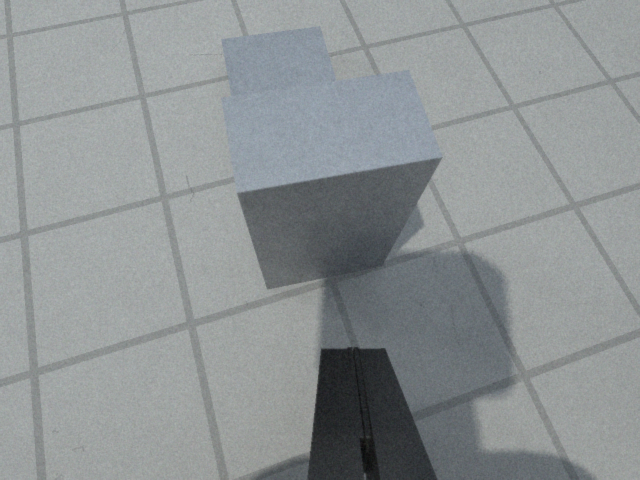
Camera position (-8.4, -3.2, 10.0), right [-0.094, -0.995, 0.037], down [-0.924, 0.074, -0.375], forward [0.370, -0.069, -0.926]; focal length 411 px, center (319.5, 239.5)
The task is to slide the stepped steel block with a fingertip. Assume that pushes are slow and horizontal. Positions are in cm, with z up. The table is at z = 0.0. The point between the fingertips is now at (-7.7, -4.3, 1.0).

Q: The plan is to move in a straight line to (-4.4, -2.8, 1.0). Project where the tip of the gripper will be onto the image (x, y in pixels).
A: (271, 226)

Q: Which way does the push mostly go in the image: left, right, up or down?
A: up

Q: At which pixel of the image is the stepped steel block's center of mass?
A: (307, 164)

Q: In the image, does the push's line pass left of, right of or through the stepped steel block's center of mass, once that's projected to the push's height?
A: Left of it

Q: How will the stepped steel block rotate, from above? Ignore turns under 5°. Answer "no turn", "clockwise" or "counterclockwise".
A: clockwise
